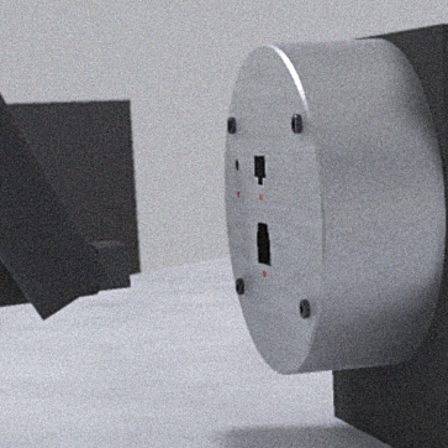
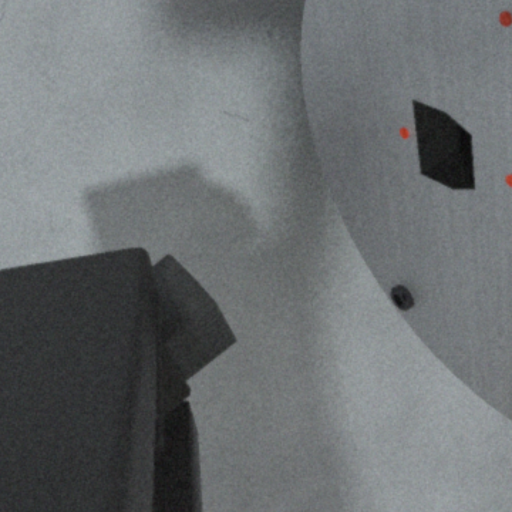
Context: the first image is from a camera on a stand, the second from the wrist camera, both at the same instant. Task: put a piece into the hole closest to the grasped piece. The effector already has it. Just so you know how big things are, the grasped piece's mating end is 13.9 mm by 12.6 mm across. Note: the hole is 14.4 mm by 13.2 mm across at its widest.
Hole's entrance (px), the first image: (263, 243)
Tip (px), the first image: (121, 262)
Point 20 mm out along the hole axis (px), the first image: (201, 248)
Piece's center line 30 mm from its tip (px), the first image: (27, 274)
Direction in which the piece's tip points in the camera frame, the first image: [0.90, -0.14, 0.42]
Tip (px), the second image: (205, 300)
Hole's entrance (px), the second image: (444, 149)
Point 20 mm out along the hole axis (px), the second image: (345, 210)
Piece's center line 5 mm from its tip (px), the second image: (180, 320)
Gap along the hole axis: 46.1 mm
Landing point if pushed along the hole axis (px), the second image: (435, 160)
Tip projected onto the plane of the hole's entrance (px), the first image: (266, 251)
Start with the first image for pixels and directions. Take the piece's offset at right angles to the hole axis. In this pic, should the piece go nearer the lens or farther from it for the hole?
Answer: Farther
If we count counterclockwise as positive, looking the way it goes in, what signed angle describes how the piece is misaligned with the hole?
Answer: -6°
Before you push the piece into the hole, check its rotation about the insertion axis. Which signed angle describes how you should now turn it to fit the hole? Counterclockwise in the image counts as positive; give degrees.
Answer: +6°
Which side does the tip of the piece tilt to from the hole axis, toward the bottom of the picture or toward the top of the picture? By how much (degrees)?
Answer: Up, 2 degrees
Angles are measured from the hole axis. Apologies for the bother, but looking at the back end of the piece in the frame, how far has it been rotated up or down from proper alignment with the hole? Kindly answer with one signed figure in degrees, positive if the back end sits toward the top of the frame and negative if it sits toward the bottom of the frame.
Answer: -2°
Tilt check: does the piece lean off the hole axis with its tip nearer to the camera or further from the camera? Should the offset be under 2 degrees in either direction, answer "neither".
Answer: Further
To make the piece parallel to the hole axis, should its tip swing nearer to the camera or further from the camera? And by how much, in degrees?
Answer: Nearer, 10 degrees
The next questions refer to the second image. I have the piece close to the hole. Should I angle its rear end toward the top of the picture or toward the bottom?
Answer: Top
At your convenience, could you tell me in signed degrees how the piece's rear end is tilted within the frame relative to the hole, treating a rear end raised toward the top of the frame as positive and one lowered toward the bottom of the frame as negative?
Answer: -7°
